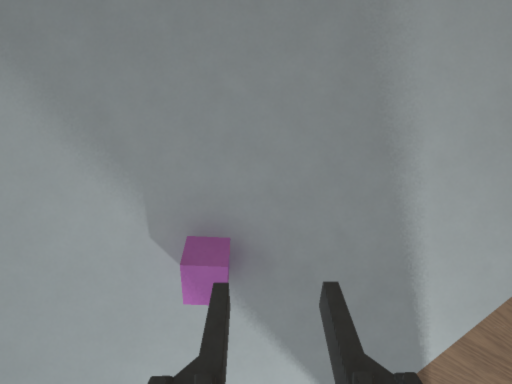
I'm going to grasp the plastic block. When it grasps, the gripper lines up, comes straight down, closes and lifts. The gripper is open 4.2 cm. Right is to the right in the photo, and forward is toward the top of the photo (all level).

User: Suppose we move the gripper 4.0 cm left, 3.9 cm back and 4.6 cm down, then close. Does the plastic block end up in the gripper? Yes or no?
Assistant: Yes

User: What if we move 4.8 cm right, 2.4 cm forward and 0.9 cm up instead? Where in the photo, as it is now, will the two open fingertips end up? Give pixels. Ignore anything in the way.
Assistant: (346, 273) and (451, 272)

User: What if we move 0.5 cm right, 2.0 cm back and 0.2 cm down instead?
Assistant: (242, 317) and (326, 316)
